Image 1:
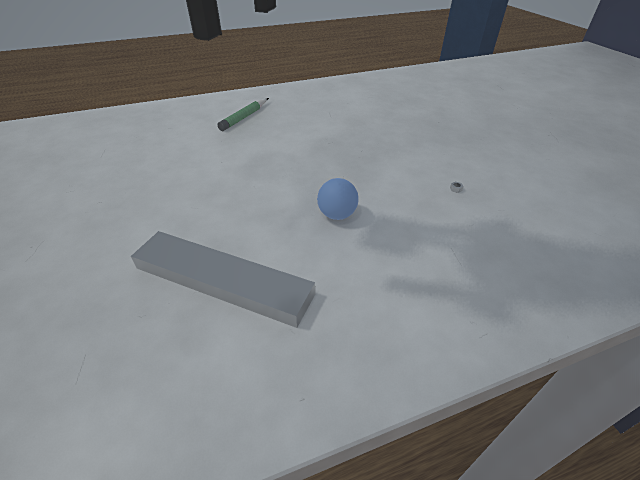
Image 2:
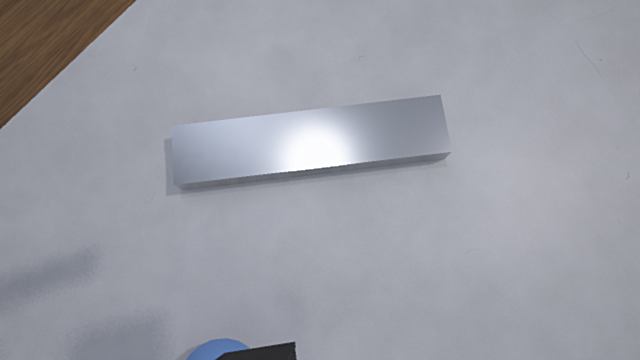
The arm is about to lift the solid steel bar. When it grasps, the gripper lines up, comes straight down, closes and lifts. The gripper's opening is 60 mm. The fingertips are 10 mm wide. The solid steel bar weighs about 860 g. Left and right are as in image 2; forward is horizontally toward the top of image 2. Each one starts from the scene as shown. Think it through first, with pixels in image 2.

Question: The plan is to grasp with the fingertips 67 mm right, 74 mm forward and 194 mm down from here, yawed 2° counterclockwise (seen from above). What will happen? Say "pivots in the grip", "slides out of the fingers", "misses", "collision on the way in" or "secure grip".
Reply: Open fingertips: (394, 89) and (415, 175)
Their height above the table: 6 mm
Way in: clear.
The fingers overlap it by 11 mm from their tips.
Width at the pads: 38 mm
Once gripped, the pads press on it head-on.
Weight: about 860 g
Center of mass: (310, 143), 62 mm horizontally from the middle of where it's gripped
That's more twist than the pads can resist.
Answer: pivots in the grip

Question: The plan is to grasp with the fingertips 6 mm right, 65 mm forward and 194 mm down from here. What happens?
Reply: Open fingertips: (304, 101) and (318, 189)
Their height above the table: 6 mm
Way in: clear.
The fingers overlap it by 11 mm from their tips.
Width at the pads: 38 mm
Once gripped, the pads press on it head-on.
Weight: about 860 g
Center of mass: (310, 143), 1 mm horizontally from the middle of where it's gripped
The pads can hold that.
Answer: It's held firmly, and lifts cleanly.

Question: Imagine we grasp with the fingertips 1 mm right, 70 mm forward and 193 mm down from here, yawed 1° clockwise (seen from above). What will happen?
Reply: Open fingertips: (298, 94) and (310, 182)
Their height above the table: 7 mm
Way in: clear.
The fingers overlap it by 10 mm from their tips.
Width at the pads: 37 mm
Once gripped, the pads press on it head-on.
Weight: about 860 g
Center of mass: (310, 143), 4 mm horizontally from the middle of where it's gripped
The pads can hold that.
Answer: It's held firmly, and lifts cleanly.

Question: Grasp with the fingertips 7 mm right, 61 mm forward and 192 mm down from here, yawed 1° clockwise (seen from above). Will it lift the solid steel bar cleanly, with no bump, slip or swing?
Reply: Open fingertips: (306, 105) and (318, 194)
Their height above the table: 9 mm
Way in: clear.
The fingers overlap it by 8 mm from their tips.
Width at the pads: 37 mm
Once gripped, the pads press on it head-on.
Weight: about 860 g
Center of mass: (310, 143), 1 mm horizontally from the middle of where it's gripped
The pads can hold that.
Answer: Yes

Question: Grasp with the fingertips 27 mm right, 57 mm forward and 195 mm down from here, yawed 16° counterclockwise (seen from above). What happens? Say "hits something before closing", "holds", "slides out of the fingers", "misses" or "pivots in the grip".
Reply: Open fingertips: (325, 116) and (364, 197)
Their height above the table: 6 mm
Way in: a finger hits the solid steel bar at (317, 111).
Answer: hits something before closing

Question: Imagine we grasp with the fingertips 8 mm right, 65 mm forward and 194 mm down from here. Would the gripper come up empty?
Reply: Open fingertips: (308, 101) and (321, 189)
Their height above the table: 6 mm
Way in: clear.
The fingers overlap it by 11 mm from their tips.
Width at the pads: 38 mm
Once gripped, the pads press on it head-on.
Weight: about 860 g
Center of mass: (310, 143), 3 mm horizontally from the middle of where it's gripped
The pads can hold that.
Answer: No
